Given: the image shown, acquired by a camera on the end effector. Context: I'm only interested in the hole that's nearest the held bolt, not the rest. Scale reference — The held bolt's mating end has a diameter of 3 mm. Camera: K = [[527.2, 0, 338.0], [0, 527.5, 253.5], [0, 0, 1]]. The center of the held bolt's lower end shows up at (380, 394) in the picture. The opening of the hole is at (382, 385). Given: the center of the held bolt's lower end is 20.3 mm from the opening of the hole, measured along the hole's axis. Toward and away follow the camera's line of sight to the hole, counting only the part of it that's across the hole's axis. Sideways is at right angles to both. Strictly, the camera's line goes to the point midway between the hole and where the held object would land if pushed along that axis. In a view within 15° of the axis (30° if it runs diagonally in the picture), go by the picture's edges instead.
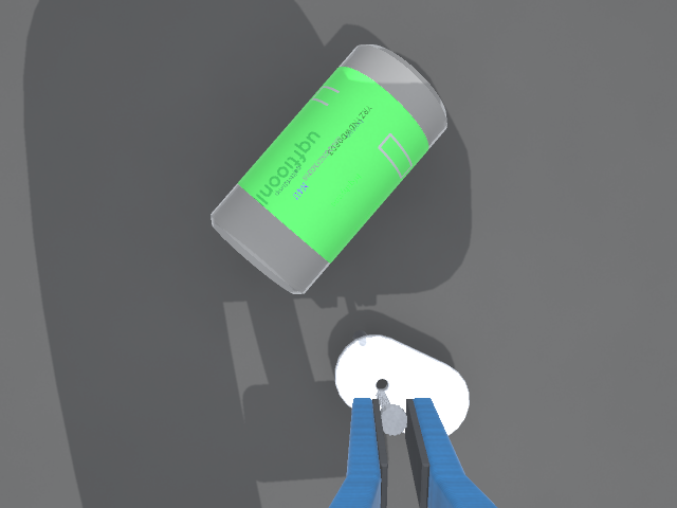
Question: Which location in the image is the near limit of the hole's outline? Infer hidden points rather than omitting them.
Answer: (379, 380)

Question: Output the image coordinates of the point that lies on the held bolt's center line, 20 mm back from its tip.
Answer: (392, 420)

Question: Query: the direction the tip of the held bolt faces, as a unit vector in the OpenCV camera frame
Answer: [-0.07, -0.04, 1.00]

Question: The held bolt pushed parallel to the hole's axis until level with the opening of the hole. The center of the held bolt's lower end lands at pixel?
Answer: (371, 375)

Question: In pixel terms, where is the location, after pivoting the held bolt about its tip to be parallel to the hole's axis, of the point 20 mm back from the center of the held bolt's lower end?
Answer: (393, 419)

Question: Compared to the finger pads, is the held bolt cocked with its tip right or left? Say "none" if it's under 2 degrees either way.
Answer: Left

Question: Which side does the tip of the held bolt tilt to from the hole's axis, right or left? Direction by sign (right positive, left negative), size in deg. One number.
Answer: 0

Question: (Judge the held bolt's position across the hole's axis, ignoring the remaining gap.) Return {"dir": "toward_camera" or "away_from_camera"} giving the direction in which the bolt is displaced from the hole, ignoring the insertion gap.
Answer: {"dir": "toward_camera"}

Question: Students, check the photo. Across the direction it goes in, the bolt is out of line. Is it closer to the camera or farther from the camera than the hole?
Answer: Closer

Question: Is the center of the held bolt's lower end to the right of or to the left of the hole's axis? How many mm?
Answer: Left, 1.8 mm

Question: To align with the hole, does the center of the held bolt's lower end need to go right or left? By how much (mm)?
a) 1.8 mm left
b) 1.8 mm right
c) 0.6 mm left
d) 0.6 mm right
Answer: b
